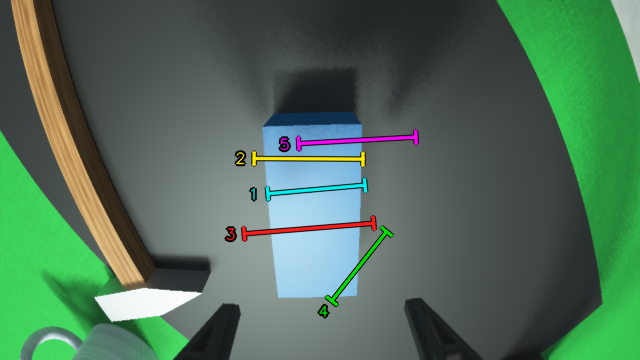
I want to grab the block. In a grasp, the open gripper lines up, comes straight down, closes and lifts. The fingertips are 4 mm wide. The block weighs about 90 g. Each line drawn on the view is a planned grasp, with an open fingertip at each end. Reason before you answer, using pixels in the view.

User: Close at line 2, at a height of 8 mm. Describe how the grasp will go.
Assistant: Open fingertips: (254, 158) and (362, 159)
Way in: clear.
The fingers overlap it by 26 mm from their tips.
Width at the pads: 36 mm
Once gripped, the pads press on it head-on.
Weight: about 90 g
Center of mass: (314, 205), 20 mm horizontally from the middle of where it's gripped
The pads can hold that.
Answer: It's held firmly, and lifts cleanly.
